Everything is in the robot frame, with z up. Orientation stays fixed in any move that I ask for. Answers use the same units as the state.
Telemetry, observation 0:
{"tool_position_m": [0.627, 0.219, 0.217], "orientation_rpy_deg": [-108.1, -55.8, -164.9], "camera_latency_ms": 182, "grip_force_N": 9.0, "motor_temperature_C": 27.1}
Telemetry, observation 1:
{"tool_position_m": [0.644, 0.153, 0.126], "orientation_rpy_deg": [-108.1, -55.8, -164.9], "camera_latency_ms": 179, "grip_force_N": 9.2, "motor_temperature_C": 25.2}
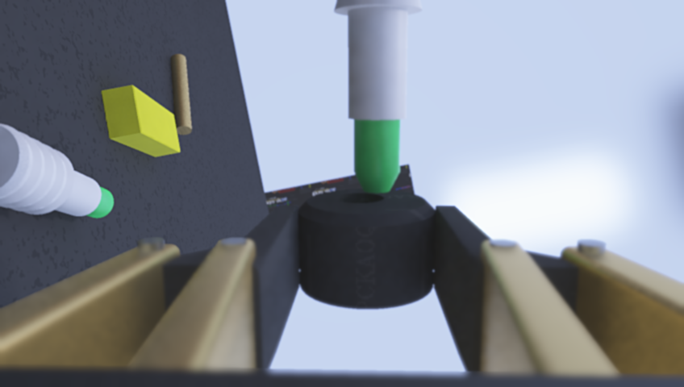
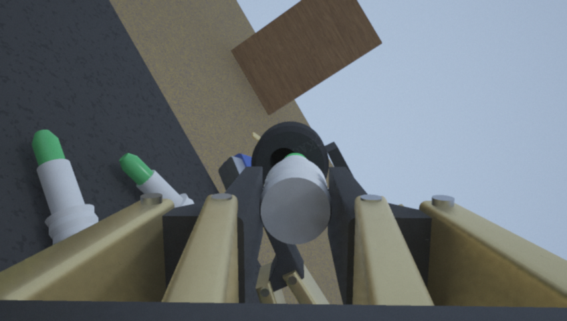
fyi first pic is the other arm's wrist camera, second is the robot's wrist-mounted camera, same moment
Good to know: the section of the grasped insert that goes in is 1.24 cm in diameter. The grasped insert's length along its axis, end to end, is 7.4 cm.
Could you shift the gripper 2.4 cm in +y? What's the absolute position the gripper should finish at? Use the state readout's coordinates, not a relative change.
[0.644, 0.177, 0.126]
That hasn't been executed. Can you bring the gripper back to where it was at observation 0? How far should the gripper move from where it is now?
[-0.017, 0.066, 0.091]
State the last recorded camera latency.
179 ms
